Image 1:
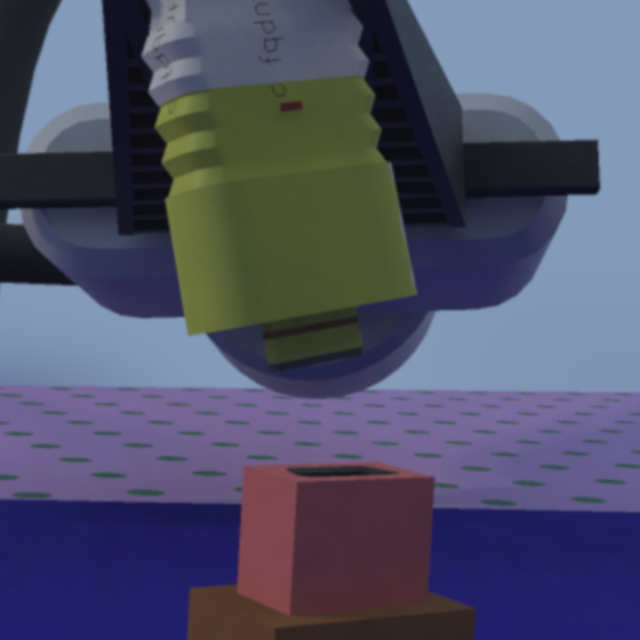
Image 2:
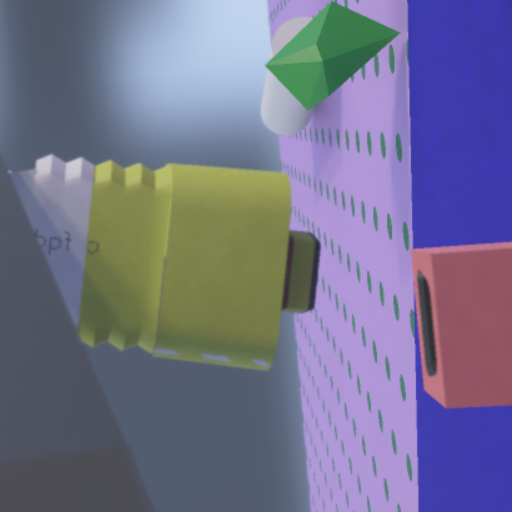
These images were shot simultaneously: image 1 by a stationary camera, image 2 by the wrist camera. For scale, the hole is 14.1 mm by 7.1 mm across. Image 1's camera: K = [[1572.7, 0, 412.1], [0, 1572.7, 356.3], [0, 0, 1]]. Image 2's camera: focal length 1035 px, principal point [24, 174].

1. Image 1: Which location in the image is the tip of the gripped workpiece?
[313, 363]
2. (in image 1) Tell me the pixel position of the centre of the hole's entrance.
[339, 471]
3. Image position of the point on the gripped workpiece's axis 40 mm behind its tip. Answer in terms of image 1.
[255, 47]
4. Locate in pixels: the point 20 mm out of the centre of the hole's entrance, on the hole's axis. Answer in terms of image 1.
[348, 319]
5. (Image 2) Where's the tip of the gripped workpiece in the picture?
[313, 274]
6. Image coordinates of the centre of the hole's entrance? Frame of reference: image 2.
[427, 324]
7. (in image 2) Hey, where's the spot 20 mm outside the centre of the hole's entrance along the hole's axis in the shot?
[283, 333]
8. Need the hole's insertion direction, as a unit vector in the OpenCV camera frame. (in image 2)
[0.98, -0.09, -0.17]
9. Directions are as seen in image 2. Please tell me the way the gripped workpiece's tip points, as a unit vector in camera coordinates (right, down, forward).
[0.99, 0.10, -0.02]
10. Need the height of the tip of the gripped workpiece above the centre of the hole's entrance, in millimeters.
14.6 mm
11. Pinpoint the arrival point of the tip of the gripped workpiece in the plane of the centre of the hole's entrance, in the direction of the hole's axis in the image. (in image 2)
[415, 267]
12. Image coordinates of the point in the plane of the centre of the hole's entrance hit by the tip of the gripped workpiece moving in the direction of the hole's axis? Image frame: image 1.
[306, 478]
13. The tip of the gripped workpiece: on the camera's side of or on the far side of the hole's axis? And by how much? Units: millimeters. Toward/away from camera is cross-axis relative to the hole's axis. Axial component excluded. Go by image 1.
Camera's side, 8.3 mm
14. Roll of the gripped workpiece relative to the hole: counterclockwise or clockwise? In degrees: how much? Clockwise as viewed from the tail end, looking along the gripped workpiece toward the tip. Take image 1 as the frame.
Clockwise, 2°
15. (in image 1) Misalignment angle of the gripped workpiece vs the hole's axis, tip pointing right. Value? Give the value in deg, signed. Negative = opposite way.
14
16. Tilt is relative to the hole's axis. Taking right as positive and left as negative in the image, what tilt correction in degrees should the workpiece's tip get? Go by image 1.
-14°
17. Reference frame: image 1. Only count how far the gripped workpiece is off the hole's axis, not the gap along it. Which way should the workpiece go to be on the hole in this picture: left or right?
right
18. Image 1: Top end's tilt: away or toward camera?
away
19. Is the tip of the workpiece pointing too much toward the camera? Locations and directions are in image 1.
Yes
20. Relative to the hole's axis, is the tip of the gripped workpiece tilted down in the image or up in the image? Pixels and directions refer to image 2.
Down
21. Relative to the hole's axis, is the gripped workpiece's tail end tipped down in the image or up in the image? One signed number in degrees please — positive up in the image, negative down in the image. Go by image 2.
10
